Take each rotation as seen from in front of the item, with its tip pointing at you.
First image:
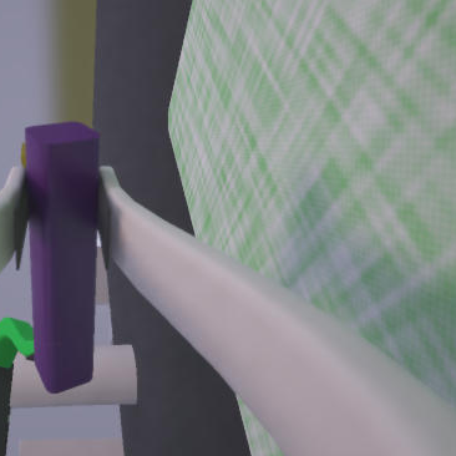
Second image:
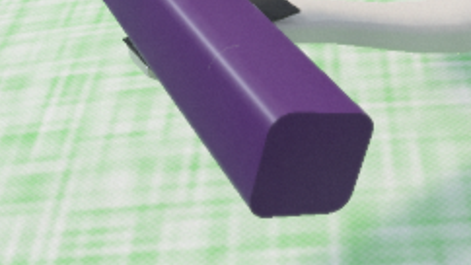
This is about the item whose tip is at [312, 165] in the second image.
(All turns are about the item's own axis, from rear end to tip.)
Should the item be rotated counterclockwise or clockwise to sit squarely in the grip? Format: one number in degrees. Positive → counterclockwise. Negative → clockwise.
22
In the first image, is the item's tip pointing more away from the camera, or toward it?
Away
